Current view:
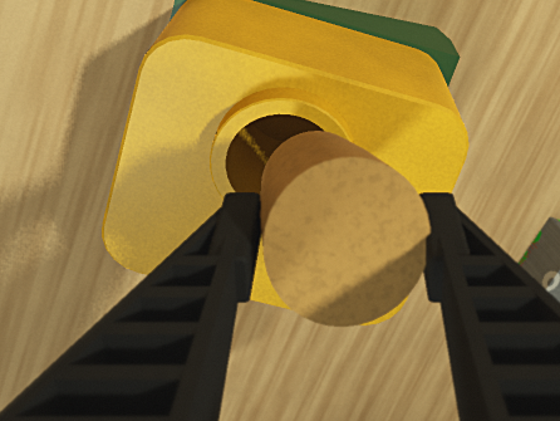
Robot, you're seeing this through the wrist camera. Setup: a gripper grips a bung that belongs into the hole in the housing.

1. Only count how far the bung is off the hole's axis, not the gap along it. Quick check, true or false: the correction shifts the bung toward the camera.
False
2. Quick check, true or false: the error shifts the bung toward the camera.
True
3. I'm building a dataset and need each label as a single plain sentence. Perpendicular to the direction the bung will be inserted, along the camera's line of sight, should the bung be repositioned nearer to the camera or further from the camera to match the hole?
It should be repositioned further from the camera.
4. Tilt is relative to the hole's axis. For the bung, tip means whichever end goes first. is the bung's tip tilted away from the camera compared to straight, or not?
yes
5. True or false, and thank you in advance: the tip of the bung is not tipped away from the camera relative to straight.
False
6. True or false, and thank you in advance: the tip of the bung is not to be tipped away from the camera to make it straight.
True
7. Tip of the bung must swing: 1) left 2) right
2
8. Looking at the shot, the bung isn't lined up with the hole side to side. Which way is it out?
Right
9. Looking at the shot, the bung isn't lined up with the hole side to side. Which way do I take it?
Left
